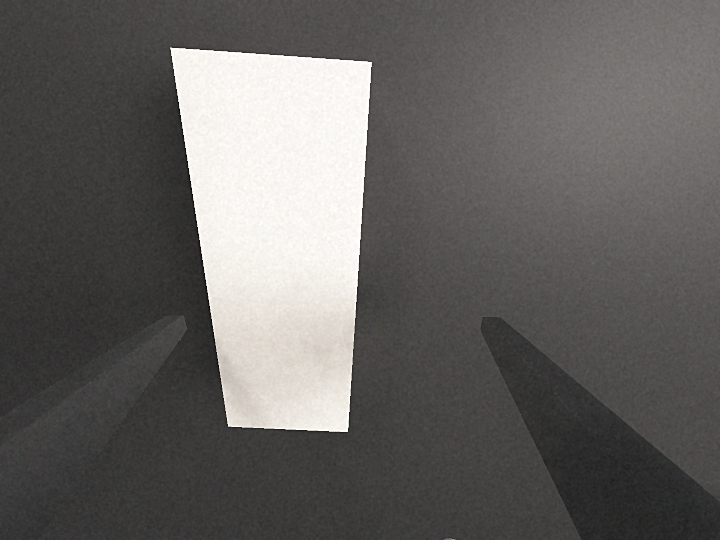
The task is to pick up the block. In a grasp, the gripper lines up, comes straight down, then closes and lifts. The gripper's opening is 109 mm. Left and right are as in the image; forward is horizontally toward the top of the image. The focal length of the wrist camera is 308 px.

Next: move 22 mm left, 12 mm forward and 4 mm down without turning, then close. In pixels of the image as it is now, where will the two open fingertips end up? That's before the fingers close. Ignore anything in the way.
(125, 289) and (423, 290)

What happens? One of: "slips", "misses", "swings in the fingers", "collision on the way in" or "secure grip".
misses
